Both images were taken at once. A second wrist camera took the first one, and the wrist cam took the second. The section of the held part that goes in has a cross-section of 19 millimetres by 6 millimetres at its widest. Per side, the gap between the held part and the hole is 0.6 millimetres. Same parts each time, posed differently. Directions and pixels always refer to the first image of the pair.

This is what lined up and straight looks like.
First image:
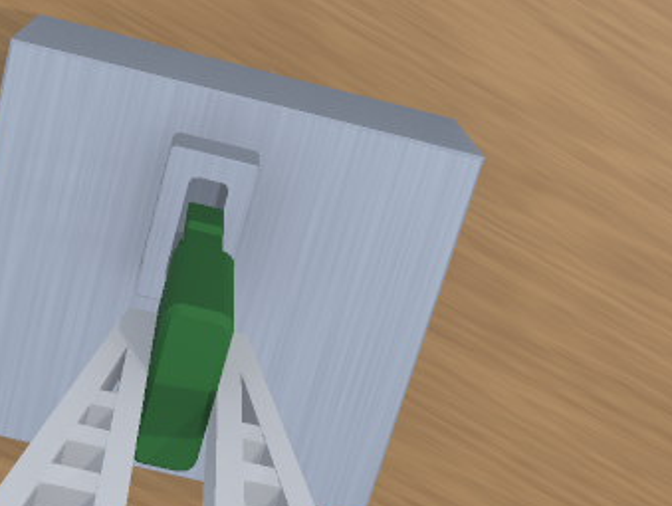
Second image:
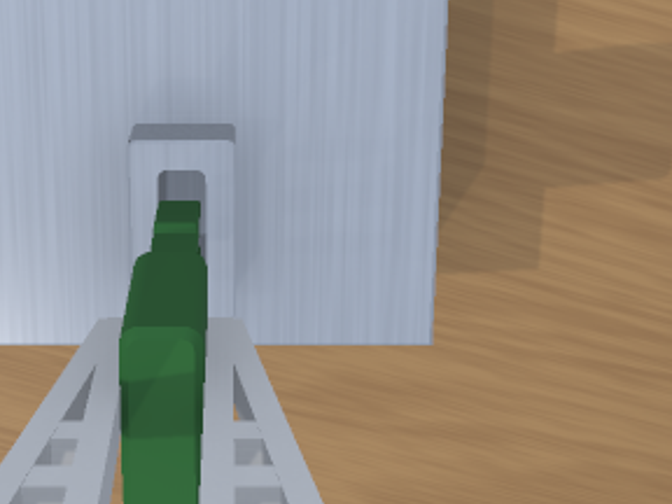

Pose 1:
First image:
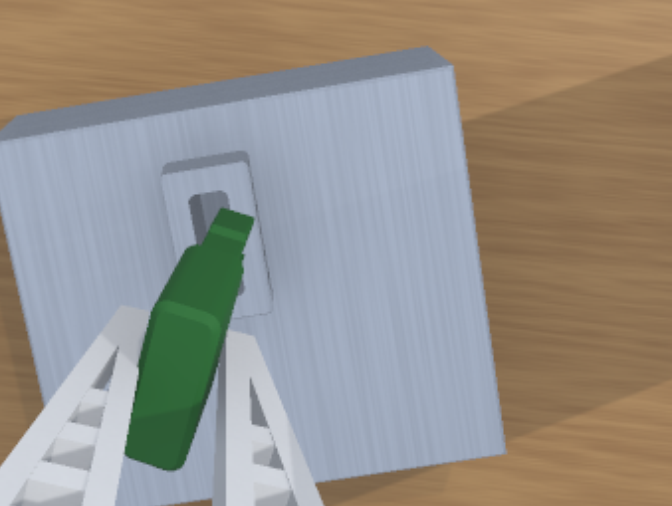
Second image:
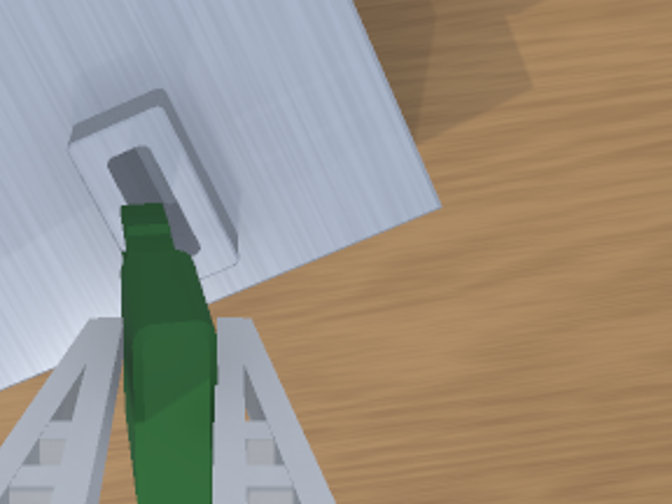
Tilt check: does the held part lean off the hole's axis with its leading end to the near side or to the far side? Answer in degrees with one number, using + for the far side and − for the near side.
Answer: -3
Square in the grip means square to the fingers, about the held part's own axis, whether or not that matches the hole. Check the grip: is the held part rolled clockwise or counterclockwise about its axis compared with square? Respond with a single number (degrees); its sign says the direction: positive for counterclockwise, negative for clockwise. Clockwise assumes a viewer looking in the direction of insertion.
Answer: 0
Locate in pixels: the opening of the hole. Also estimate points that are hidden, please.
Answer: (216, 245)

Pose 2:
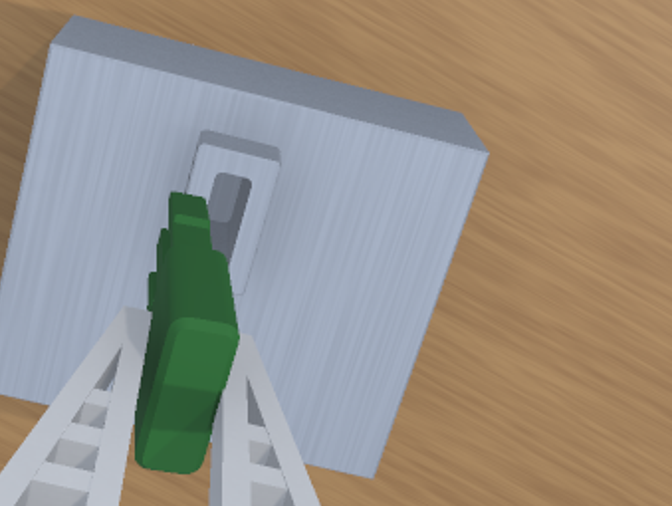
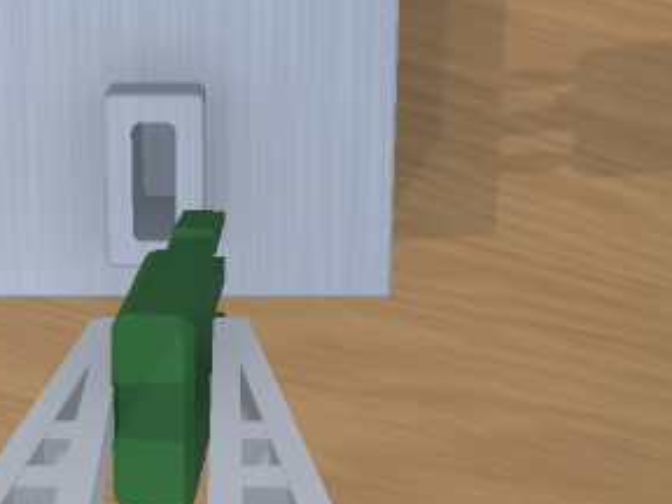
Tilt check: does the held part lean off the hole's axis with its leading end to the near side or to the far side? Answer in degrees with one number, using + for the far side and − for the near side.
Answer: -2
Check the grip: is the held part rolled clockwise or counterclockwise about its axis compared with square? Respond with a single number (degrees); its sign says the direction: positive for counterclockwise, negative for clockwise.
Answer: 0
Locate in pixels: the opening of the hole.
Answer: (222, 222)

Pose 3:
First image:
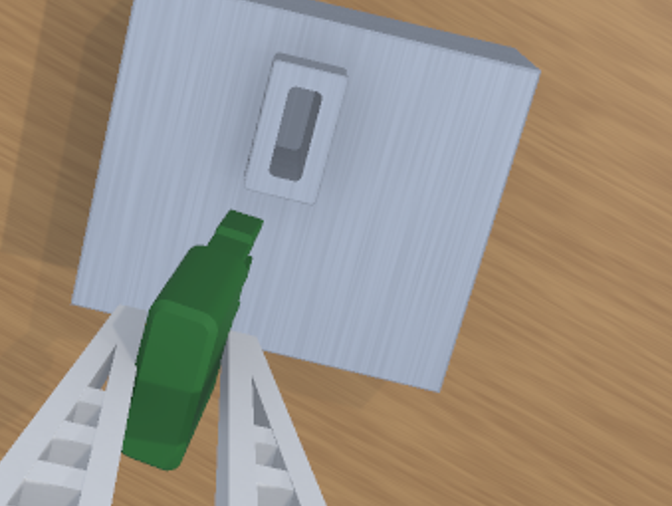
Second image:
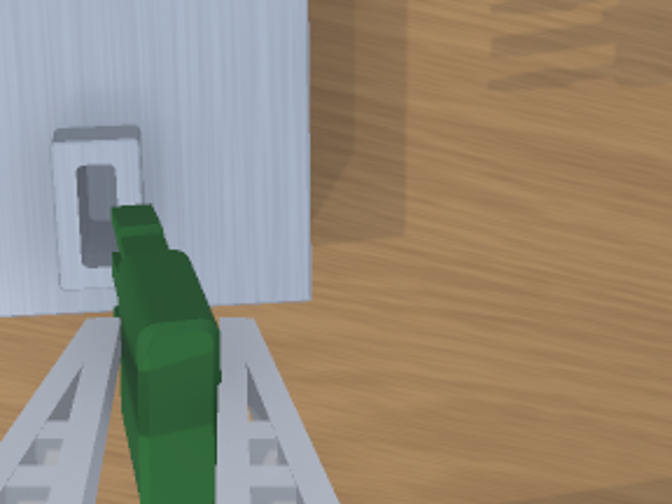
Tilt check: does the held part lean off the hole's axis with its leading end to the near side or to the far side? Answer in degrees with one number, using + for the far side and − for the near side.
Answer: +1
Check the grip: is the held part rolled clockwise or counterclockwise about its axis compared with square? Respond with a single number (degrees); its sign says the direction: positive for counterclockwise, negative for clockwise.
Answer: 0
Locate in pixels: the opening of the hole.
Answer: (295, 134)

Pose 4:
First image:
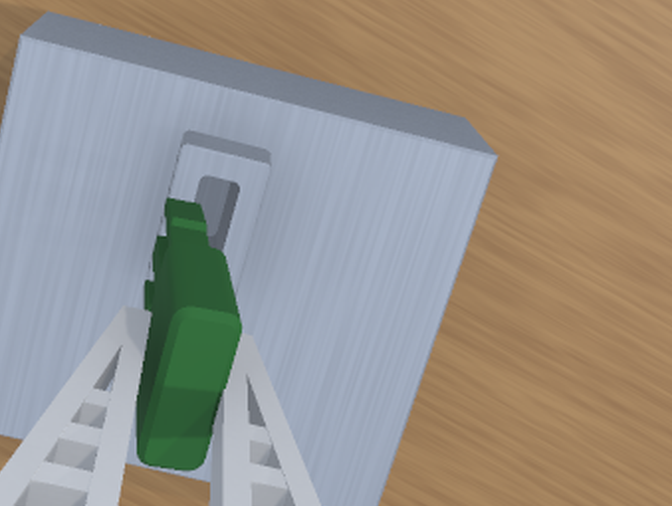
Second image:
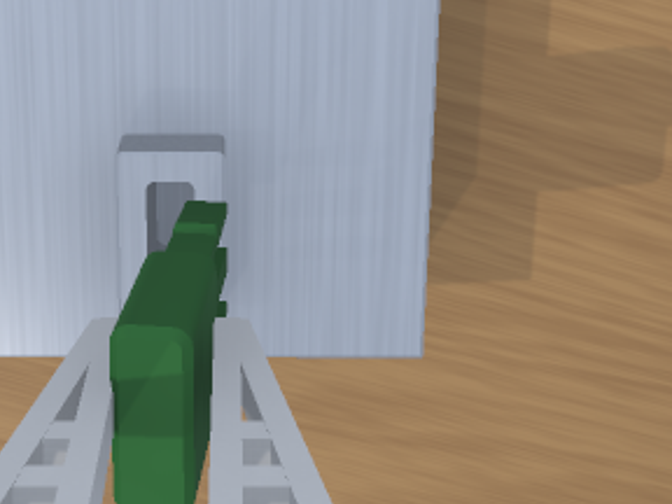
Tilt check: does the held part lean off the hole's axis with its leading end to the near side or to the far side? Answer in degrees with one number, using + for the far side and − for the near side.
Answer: -1
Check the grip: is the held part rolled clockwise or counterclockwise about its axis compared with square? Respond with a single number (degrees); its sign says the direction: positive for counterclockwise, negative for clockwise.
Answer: 0
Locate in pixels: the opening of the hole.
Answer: (207, 231)
